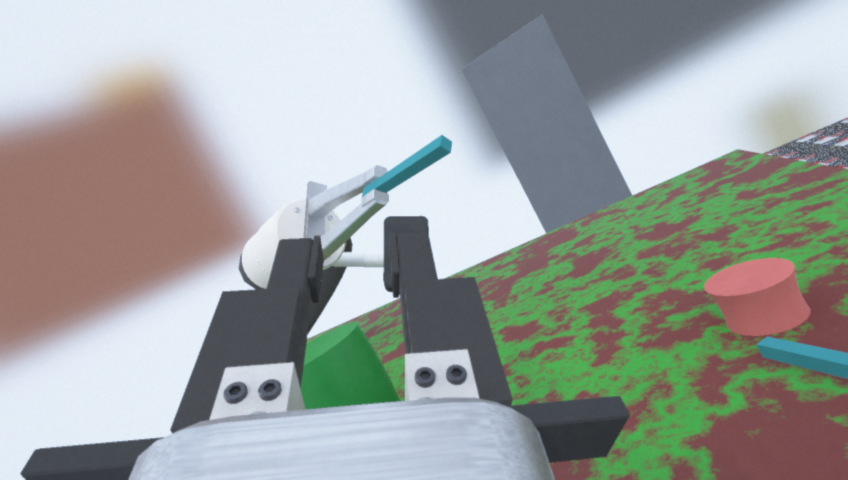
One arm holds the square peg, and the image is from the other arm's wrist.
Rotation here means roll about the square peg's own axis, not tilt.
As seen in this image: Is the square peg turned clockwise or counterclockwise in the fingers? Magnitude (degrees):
12.2° clockwise
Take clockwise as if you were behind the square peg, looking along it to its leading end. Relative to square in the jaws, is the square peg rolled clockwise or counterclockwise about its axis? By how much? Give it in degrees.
12.2° counterclockwise
